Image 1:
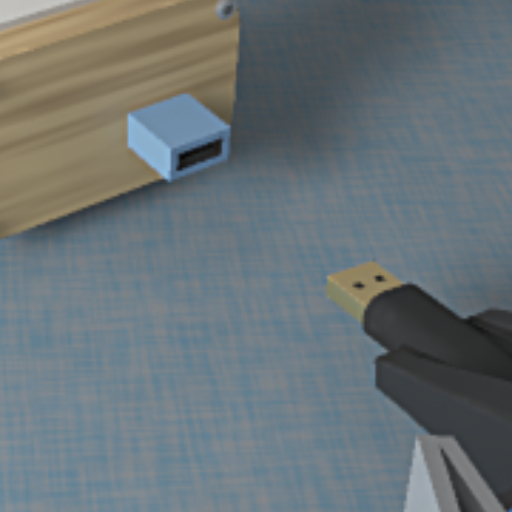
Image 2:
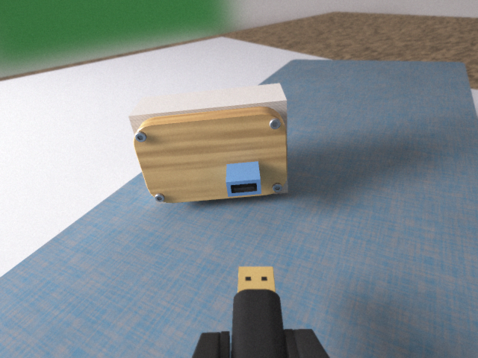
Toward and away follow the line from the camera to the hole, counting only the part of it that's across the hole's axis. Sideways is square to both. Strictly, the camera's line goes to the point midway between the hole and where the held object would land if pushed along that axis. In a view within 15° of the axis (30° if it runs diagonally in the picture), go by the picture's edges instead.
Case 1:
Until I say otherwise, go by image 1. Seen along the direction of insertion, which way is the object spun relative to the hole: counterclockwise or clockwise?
It's spun clockwise.
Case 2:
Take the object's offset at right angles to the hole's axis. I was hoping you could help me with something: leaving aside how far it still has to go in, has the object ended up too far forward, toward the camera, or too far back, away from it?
back
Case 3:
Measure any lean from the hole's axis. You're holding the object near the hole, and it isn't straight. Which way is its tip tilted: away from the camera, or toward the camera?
away
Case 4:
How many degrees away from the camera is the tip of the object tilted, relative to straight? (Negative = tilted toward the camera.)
5°
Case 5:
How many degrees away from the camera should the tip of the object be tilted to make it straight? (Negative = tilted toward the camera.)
-5°
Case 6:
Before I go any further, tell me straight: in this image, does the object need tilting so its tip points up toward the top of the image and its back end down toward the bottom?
Yes
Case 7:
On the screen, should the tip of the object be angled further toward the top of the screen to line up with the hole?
Yes
